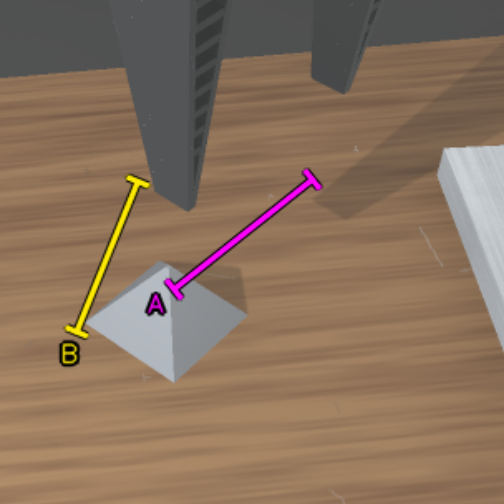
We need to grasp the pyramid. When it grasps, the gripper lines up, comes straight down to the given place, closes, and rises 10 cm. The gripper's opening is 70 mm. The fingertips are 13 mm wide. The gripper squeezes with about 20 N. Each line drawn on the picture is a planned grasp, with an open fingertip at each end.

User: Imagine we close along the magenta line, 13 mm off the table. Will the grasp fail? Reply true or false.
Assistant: true
